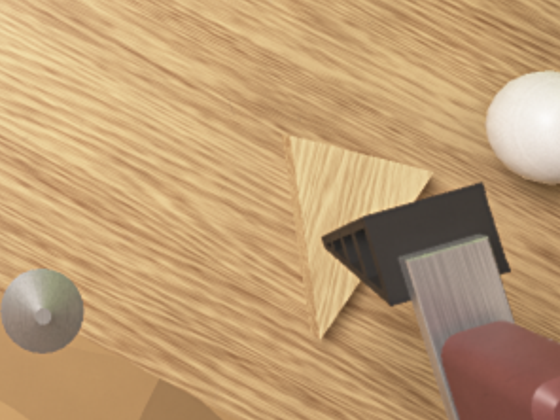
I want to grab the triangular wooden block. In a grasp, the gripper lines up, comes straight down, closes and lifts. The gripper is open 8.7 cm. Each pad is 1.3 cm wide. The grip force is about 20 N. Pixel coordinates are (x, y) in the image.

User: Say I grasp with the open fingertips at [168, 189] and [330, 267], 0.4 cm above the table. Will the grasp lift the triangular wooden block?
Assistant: No.
